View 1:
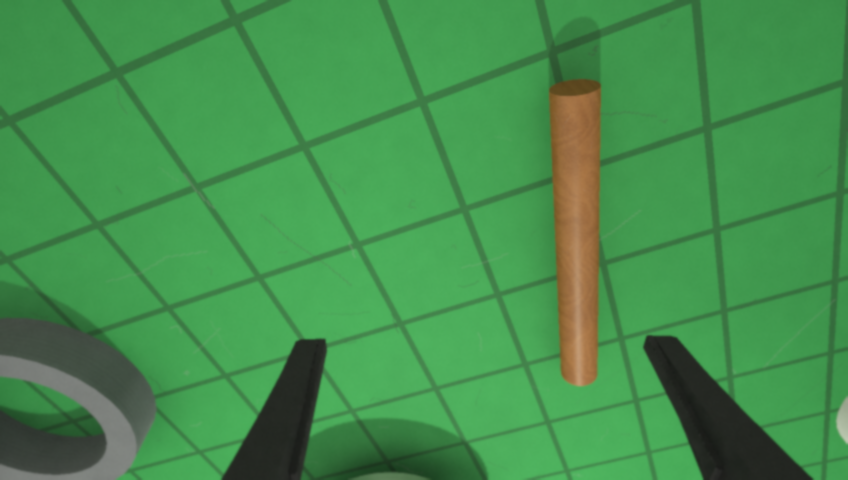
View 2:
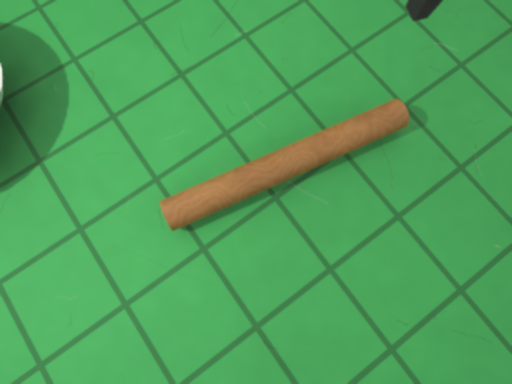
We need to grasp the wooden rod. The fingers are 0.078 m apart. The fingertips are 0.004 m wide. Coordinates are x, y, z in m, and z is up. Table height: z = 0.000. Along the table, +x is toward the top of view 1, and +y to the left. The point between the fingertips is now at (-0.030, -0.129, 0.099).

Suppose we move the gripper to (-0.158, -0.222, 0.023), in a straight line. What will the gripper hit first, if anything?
Nothing
